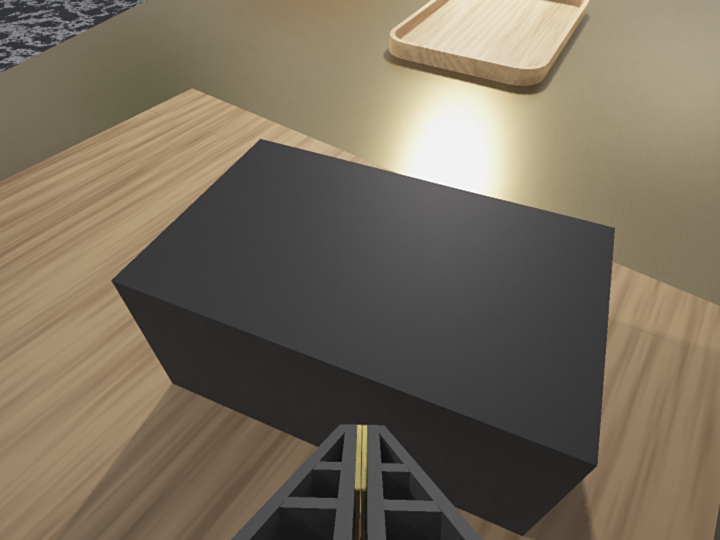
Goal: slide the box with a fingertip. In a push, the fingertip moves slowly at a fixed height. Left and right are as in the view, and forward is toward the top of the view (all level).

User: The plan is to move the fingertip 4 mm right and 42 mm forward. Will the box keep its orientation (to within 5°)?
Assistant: Yes.

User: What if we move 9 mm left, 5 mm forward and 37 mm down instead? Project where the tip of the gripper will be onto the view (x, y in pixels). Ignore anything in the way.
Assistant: (335, 475)

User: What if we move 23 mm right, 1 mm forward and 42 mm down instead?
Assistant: (428, 493)

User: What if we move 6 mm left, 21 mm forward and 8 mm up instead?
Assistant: (341, 364)

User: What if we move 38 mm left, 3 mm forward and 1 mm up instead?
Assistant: (222, 434)

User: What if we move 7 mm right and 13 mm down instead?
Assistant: (385, 465)

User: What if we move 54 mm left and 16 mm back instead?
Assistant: (138, 514)

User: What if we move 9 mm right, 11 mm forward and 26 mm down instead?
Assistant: (387, 447)

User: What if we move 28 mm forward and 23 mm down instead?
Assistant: (362, 393)
